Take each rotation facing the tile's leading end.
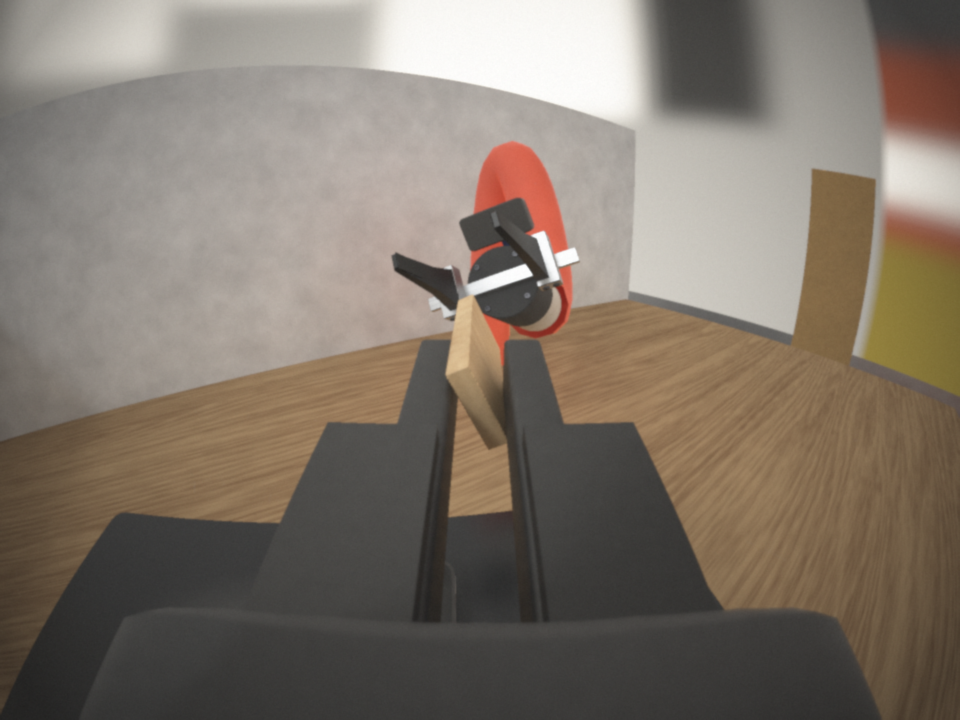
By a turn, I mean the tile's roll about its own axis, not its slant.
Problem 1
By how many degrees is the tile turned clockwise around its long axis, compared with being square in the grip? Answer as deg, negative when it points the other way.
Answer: 24.8
